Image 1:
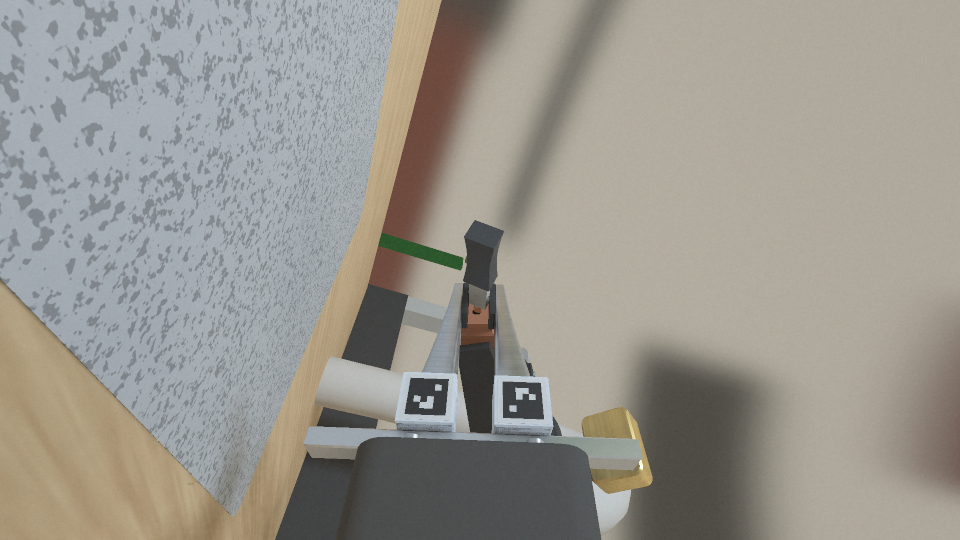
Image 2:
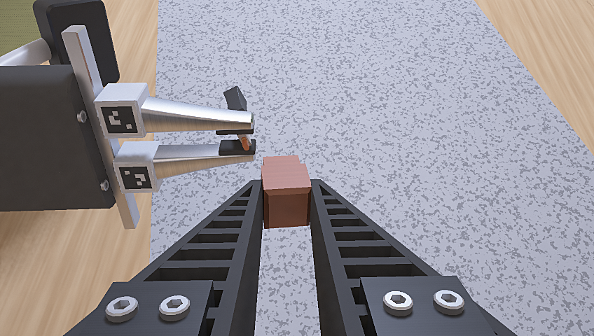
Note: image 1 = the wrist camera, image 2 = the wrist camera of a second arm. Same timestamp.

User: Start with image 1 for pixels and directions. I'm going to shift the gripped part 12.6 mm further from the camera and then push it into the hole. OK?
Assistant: Not yet. Swing the gripped part's rear end 4° further from the camera, pivoting on its tip. Roll it 25° anticlockwise, as seen from its rear end. Then make that move, and push it straight in.

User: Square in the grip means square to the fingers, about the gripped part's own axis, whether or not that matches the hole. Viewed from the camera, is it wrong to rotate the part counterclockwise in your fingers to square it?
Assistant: No

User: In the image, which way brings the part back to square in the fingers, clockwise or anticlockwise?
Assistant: anticlockwise

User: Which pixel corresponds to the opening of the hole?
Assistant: (476, 311)

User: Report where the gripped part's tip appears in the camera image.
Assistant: (477, 310)

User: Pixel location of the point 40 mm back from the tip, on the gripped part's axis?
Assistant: (482, 249)

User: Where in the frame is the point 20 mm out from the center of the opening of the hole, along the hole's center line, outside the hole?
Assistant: (477, 285)

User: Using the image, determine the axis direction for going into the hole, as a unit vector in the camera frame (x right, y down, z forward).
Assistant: [-0.03, 0.65, 0.76]

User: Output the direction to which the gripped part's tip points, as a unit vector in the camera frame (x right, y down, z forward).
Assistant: [-0.05, 0.59, 0.80]

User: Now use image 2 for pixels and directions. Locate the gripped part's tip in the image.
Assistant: (245, 147)

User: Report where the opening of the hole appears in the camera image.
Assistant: (280, 171)

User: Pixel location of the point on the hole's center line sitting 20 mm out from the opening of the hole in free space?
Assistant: (275, 145)

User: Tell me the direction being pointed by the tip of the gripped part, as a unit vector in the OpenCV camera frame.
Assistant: [0.22, 0.58, -0.79]

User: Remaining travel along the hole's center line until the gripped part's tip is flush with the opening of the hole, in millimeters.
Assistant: 19.6 mm

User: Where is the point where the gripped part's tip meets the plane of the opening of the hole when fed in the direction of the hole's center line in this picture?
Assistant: (248, 173)

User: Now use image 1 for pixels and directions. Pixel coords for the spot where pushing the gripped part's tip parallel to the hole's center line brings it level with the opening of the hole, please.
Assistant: (476, 334)

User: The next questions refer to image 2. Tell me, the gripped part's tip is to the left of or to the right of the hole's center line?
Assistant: left
